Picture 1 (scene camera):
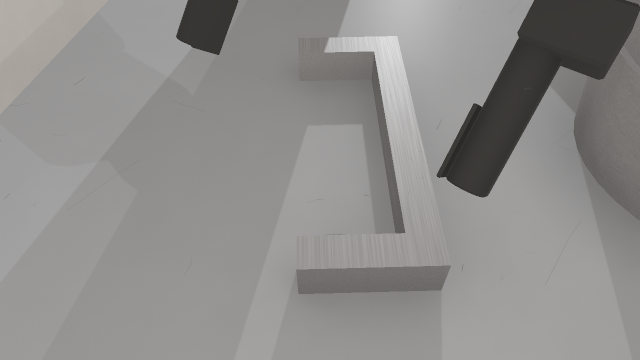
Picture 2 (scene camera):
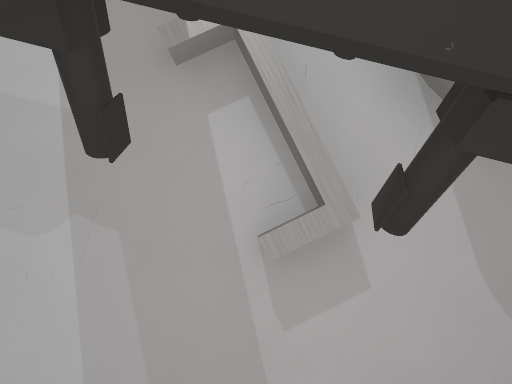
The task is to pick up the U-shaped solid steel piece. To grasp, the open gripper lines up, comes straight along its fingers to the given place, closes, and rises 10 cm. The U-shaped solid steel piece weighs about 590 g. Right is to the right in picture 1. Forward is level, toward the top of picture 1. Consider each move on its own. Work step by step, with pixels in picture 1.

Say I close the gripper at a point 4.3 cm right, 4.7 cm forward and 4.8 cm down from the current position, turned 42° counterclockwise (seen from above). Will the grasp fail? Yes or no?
Open fingertips: (291, 123) and (505, 112)
Their height above the table: 1.8 cm
Way in: clear.
The fingers overlap it by 0.9 cm from their tips.
Width at the pads: 1.5 cm
Once gripped, the pads press on it head-on.
Weight: about 590 g
Center of mass: (379, 140)
The pads can hold that.
Answer: No

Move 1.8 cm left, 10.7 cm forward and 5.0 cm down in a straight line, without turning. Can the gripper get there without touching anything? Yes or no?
Path of the gripper's tip: (308, 105) to (284, 52)
Height above the table: 6.7 cm to 1.6 cm
After 10.0 cm, a finger hits the U-shaped solid steel piece at (383, 103).
Answer: No

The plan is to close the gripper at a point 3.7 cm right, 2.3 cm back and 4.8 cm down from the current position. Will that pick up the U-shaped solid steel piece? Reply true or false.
Open fingertips: (299, 171) and (530, 310)
Their height above the table: 1.8 cm
Way in: clear.
The fingers overlap it by 0.9 cm from their tips.
They meet a corner or a slope.
That's too steep for friction to hold.
Answer: false
